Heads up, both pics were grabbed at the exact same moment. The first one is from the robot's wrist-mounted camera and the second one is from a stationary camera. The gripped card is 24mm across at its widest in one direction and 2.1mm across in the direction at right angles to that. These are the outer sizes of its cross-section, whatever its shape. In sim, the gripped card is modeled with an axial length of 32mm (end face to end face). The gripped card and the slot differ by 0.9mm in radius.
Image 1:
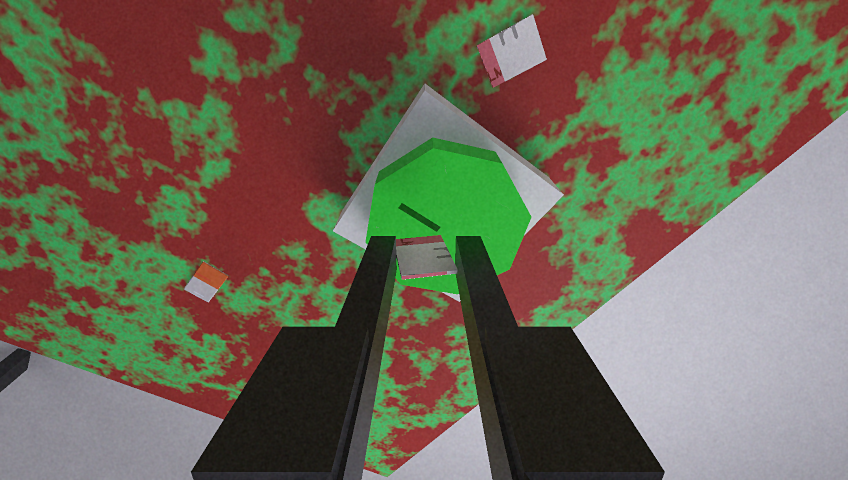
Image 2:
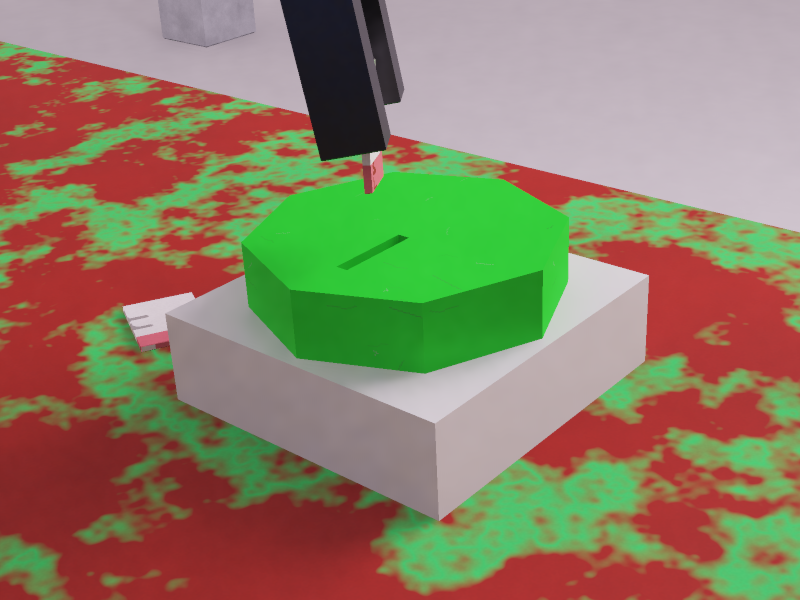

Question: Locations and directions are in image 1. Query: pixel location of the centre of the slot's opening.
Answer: x=419, y=217
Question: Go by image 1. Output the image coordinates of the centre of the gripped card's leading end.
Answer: x=417, y=238
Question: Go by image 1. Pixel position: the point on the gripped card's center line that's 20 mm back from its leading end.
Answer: x=424, y=259
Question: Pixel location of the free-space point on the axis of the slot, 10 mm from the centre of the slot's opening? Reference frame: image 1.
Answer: x=419, y=226
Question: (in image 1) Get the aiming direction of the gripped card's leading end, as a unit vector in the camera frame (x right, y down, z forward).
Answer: [-0.19, -0.46, 0.87]
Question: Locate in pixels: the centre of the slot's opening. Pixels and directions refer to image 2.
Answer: x=373, y=251
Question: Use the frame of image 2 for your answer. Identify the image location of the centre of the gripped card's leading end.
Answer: x=374, y=185
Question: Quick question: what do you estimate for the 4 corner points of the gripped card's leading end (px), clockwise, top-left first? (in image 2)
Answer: x=376, y=177, x=383, y=176, x=372, y=193, x=364, y=194
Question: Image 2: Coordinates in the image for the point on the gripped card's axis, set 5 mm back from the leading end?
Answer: x=373, y=166
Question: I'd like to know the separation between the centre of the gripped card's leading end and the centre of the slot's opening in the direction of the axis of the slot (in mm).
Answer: 20
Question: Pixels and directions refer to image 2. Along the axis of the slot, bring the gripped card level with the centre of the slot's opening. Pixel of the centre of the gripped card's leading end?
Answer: x=378, y=253
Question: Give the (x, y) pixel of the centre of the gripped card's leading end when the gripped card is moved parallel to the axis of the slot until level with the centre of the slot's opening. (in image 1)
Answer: x=417, y=220
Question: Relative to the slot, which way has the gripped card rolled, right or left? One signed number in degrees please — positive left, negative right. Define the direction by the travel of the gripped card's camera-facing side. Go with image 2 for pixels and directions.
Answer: -35
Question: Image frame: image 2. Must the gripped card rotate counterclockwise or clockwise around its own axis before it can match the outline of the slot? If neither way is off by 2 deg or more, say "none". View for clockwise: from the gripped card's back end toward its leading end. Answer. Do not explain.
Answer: clockwise
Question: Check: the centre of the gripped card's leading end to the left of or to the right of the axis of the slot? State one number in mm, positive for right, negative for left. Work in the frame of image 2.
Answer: 1
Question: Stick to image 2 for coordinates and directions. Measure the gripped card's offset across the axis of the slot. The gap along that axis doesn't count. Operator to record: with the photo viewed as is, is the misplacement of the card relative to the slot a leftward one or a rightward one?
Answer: Rightward
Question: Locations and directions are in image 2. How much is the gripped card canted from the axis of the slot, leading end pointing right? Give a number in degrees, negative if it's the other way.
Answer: 1
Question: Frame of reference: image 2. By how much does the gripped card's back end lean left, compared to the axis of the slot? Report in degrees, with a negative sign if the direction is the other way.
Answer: 1
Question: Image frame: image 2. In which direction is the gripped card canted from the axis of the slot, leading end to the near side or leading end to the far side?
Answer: near side
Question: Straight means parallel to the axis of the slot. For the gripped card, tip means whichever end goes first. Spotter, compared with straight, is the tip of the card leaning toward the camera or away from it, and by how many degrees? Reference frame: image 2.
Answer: Toward the camera, 11°
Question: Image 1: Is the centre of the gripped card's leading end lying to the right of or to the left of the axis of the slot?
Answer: left
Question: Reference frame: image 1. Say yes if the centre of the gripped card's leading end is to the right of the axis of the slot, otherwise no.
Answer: no
